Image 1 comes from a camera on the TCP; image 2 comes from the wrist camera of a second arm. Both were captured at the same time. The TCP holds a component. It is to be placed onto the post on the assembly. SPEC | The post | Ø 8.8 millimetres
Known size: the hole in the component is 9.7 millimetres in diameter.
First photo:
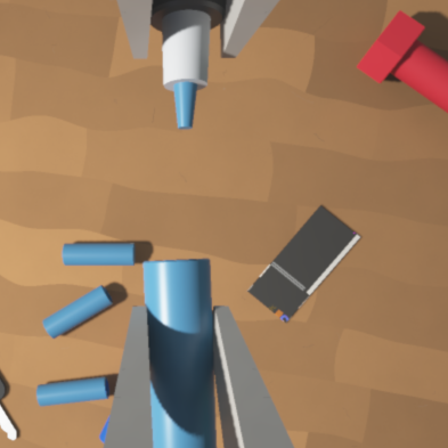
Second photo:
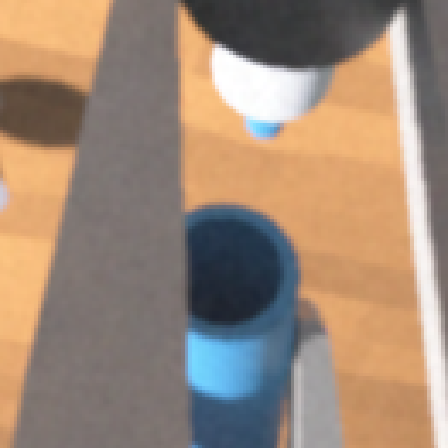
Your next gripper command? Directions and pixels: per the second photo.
Swing the component's rear end 3 degrees to the left, pivoting on its leading end. Shift the component 1.4 mm to the right and 1.1 mm further from the camera. Then guide it straight on.
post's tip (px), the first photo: (185, 127)
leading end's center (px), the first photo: (176, 259)
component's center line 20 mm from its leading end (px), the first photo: (180, 365)
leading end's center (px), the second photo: (224, 270)
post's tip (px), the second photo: (265, 122)
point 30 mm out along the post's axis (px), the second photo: (238, 289)
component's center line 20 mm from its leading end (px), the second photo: (222, 357)
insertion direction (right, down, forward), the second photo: [0.00, -0.57, -0.82]
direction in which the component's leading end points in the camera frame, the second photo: [-0.04, -0.57, -0.82]
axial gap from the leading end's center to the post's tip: 24.1 mm
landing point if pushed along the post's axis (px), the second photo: (243, 132)
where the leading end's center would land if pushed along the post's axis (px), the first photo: (177, 126)
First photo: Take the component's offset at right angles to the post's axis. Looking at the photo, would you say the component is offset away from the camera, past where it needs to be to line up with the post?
No
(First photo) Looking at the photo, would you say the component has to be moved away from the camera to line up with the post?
Yes
